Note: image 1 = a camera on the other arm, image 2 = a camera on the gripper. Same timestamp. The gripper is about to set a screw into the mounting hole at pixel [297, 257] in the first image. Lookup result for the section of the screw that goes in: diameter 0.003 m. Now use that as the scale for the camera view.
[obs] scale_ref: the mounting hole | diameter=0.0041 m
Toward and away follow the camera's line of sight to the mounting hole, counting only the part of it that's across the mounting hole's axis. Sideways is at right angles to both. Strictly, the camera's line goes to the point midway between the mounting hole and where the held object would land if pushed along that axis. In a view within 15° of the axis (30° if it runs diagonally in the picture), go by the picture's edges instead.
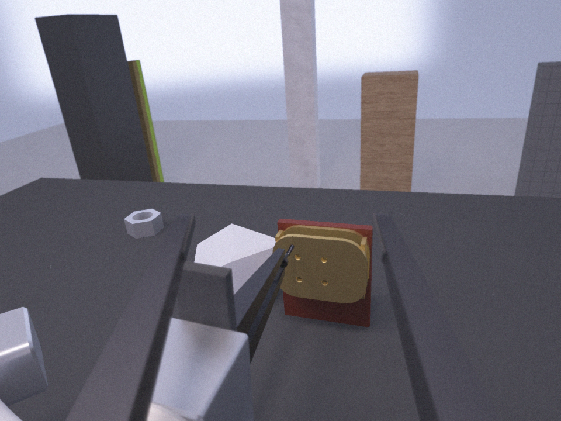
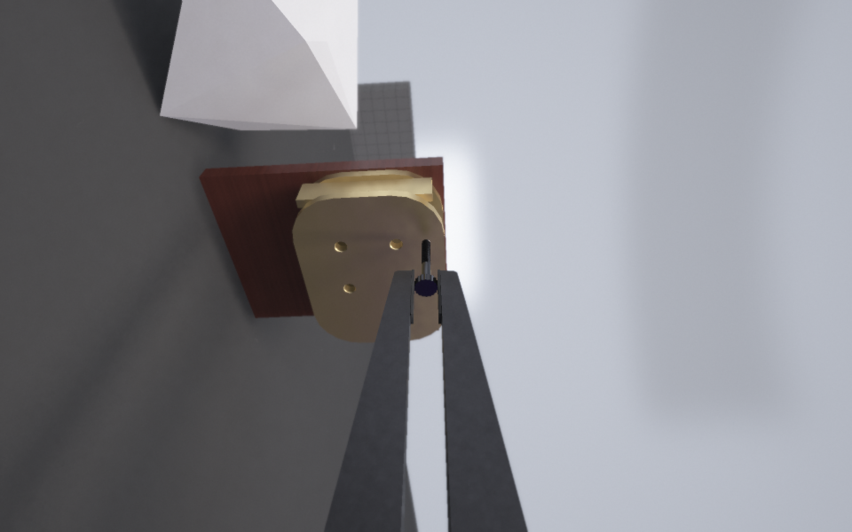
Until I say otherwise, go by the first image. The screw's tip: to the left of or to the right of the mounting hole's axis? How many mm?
7.1 mm left
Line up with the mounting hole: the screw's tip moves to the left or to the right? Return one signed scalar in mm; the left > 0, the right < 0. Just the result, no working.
-7.1
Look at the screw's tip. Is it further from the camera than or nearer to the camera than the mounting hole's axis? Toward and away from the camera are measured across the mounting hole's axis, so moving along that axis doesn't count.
Nearer
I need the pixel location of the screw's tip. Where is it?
(292, 246)
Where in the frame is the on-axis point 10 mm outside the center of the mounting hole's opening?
(293, 264)
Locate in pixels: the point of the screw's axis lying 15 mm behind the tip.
(286, 256)
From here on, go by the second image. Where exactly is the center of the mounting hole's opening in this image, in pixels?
(396, 244)
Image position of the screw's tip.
(426, 242)
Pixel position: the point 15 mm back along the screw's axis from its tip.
(426, 270)
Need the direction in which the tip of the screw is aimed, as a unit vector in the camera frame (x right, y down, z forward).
[0.00, -0.63, 0.78]
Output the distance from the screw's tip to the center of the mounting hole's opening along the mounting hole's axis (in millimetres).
3.1
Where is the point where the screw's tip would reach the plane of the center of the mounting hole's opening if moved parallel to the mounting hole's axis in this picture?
(426, 237)
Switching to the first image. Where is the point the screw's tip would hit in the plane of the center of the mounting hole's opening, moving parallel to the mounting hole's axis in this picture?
(293, 244)
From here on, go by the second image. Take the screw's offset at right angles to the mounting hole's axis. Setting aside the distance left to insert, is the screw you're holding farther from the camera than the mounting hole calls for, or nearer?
Nearer
